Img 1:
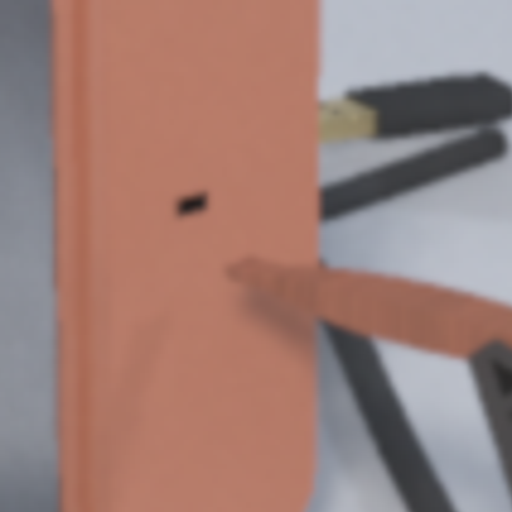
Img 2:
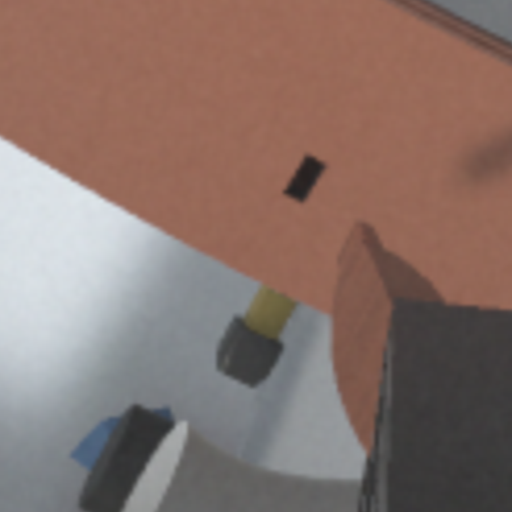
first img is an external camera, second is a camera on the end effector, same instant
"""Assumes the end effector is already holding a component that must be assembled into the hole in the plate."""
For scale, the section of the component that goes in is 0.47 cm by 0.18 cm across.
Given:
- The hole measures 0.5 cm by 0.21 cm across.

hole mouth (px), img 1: [192, 204]
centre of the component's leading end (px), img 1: [237, 267]
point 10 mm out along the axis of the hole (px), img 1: [242, 222]
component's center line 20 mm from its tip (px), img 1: [361, 299]
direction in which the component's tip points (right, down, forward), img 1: [-0.72, -0.24, 0.65]
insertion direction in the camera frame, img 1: [-0.59, -0.29, 0.75]
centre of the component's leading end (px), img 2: [354, 242]
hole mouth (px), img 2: [305, 179]
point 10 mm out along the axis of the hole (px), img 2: [301, 214]
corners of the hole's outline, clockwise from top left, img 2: [307, 155], [325, 165], [302, 202], [284, 193]
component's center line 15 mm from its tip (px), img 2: [370, 284]
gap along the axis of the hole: 9.5 mm
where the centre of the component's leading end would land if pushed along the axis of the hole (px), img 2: [354, 207]
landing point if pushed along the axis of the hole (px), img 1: [189, 249]
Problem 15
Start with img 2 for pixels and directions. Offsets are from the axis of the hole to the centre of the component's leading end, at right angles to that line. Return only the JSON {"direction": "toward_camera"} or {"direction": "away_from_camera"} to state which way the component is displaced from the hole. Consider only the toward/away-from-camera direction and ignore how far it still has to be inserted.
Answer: {"direction": "away_from_camera"}
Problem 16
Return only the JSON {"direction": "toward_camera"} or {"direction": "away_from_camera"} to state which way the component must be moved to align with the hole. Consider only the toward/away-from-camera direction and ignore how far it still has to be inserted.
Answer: {"direction": "toward_camera"}
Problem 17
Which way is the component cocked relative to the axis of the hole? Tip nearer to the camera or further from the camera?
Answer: further
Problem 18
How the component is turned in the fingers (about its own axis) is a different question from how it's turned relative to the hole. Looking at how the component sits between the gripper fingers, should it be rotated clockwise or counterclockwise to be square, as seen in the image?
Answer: Counterclockwise
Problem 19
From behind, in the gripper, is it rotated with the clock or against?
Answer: with
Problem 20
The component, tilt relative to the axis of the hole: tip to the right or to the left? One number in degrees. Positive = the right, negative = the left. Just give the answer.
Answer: -4
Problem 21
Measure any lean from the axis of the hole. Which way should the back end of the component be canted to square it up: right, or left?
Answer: It should be canted left.
